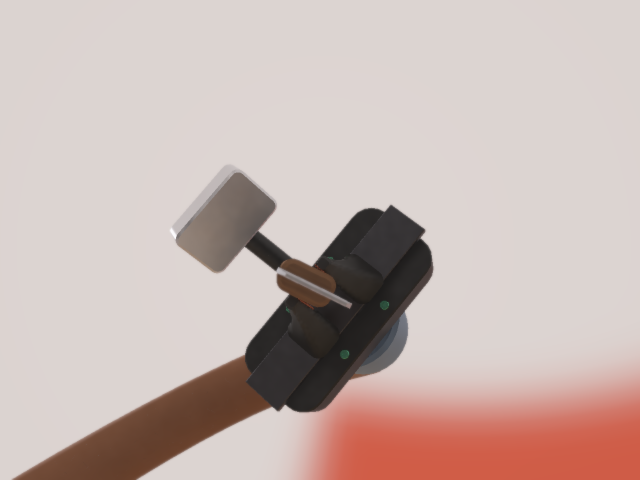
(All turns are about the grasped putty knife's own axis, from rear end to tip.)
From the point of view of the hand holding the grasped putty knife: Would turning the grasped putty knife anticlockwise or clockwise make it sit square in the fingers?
anticlockwise
